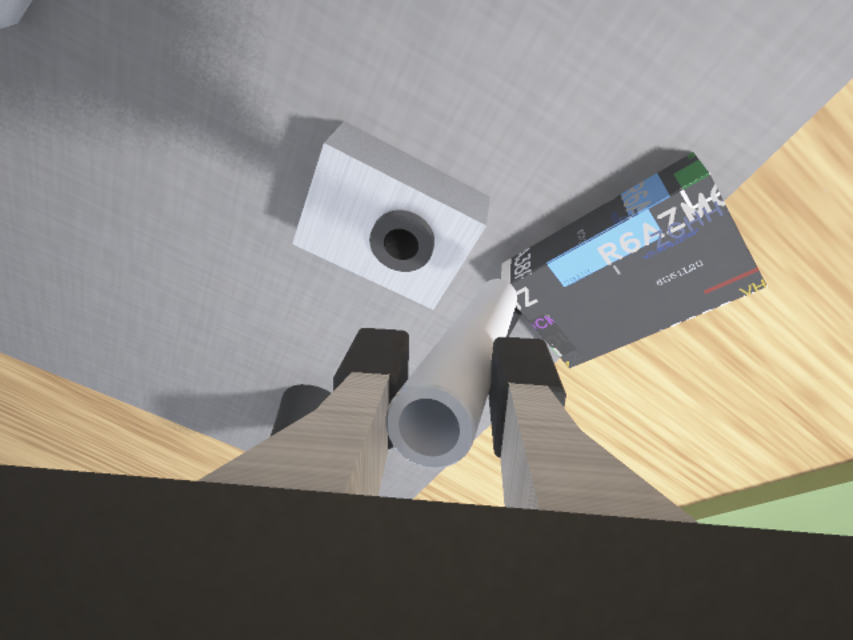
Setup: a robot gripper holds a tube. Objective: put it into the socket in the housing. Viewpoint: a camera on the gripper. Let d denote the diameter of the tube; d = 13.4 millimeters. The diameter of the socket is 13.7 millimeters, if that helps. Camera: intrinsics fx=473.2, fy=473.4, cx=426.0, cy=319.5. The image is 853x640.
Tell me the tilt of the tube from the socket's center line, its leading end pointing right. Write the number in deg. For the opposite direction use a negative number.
10

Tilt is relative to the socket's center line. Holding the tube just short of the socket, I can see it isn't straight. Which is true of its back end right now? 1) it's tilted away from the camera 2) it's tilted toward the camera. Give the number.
2

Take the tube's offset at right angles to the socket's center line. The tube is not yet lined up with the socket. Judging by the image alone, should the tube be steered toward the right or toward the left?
Toward the left

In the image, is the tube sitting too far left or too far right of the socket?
Right
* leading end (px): [497, 298]
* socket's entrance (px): [401, 244]
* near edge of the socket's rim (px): [403, 229]
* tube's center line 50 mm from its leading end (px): [476, 336]
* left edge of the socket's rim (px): [383, 240]
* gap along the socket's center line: 21.1 mm
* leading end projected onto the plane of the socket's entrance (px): [499, 264]
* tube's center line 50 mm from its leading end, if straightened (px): [489, 411]
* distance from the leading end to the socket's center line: 38.0 mm
